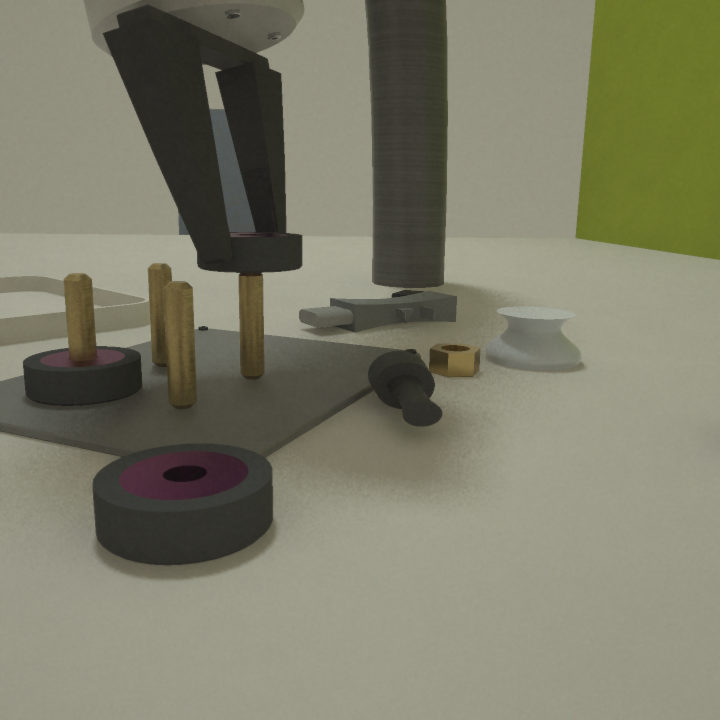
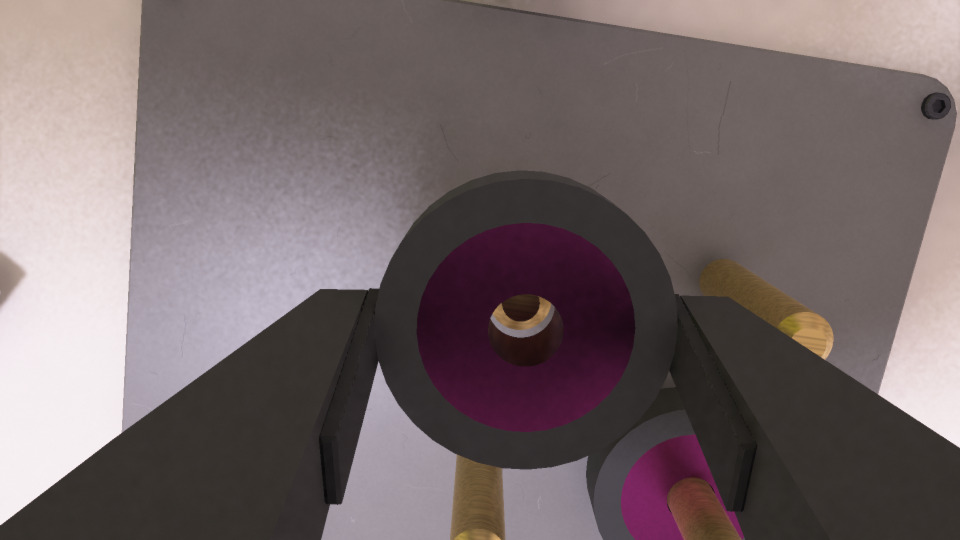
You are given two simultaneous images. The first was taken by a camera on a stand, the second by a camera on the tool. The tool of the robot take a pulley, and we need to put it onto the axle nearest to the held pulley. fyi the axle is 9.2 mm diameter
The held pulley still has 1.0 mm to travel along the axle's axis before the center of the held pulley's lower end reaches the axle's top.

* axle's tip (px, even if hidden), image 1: (250, 269)
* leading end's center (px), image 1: (250, 267)
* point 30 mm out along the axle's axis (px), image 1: (249, 187)
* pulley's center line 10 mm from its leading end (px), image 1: (250, 240)
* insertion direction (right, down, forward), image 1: [-0.02, 0.97, 0.22]
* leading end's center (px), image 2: (521, 305)
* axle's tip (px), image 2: (520, 303)
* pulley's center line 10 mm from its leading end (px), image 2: (524, 326)
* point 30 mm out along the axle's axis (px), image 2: (534, 379)
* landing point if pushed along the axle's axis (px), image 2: (520, 303)
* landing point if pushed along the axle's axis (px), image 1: (250, 269)
